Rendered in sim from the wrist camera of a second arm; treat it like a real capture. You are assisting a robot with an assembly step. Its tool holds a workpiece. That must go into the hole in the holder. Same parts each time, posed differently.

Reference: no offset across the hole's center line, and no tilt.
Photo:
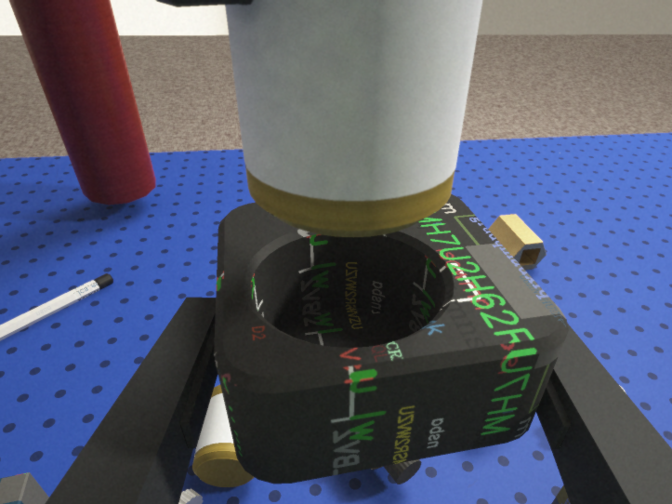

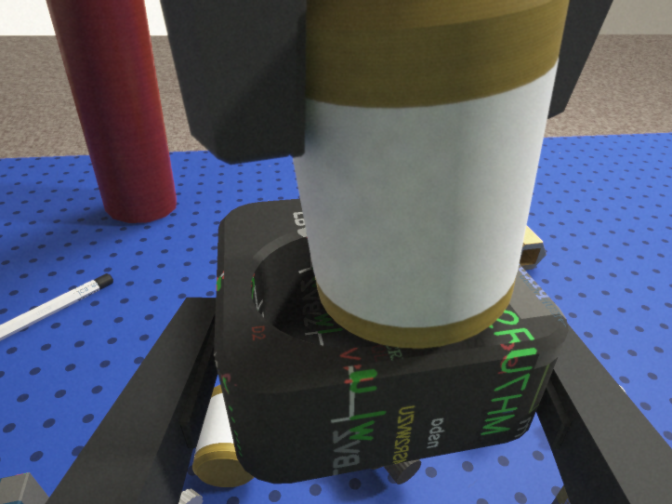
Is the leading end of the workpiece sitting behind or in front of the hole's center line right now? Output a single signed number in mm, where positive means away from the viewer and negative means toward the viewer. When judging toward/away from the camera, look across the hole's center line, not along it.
-4.0

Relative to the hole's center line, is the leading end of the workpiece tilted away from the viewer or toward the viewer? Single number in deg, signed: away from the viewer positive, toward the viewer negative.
5

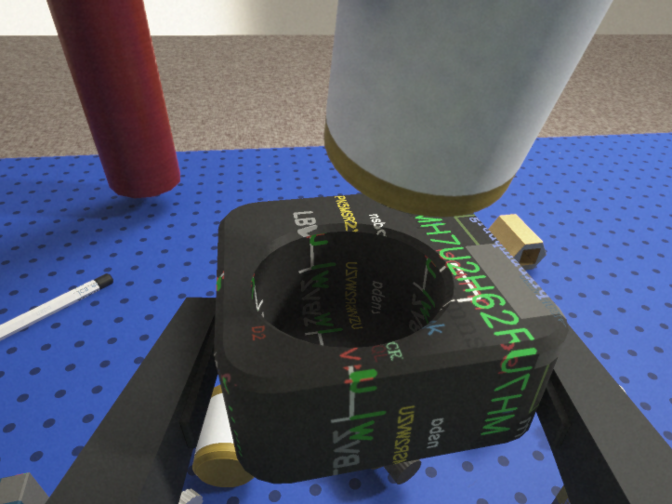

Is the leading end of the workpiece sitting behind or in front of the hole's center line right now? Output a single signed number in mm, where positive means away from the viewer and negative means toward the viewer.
6.7

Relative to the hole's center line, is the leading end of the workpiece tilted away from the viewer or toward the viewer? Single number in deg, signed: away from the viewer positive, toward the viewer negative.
17

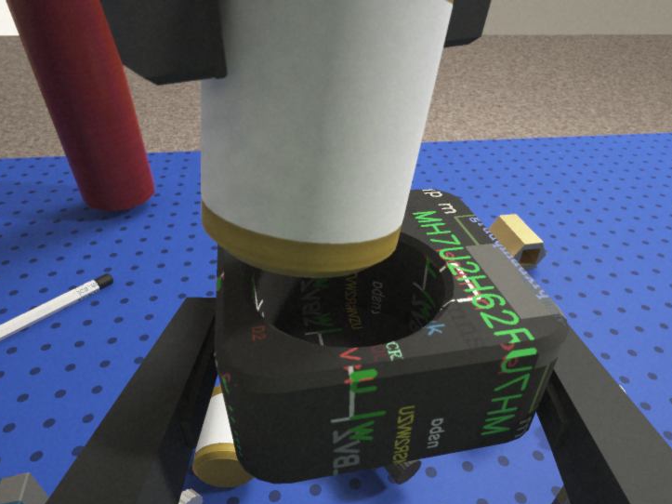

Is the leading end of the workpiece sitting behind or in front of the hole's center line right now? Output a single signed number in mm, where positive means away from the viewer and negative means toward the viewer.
-1.1

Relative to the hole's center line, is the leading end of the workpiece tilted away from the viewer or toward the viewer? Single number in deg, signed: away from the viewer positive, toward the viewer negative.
-6

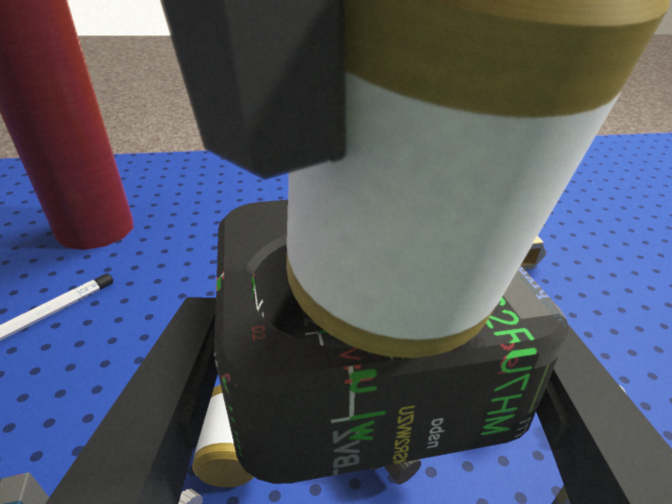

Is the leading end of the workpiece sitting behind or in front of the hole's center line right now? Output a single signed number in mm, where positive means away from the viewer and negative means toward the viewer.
-7.9

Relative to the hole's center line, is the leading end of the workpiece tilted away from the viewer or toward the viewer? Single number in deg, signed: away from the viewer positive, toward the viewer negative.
12

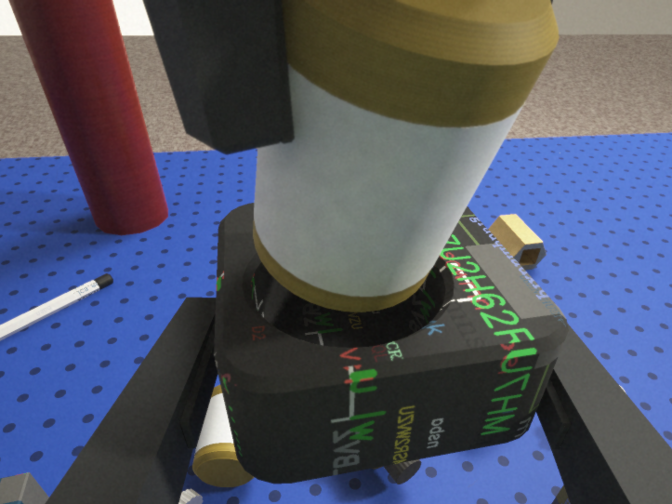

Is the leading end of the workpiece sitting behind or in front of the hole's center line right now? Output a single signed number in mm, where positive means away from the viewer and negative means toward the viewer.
1.9

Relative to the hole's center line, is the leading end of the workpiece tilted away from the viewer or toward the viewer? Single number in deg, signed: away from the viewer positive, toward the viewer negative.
16

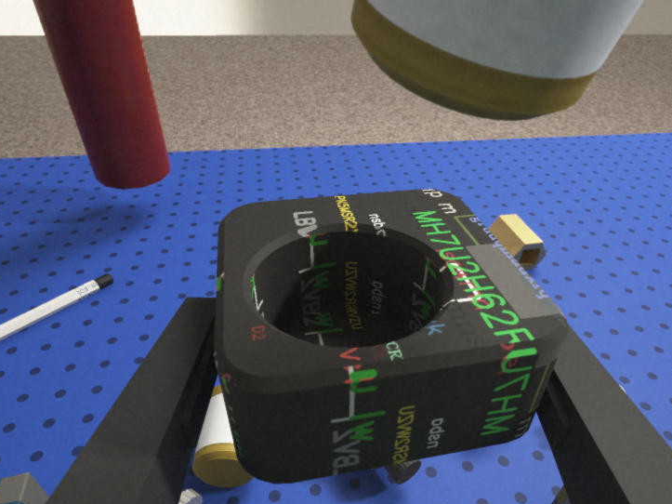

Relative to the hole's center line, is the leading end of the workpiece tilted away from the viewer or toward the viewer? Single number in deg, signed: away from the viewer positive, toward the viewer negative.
13
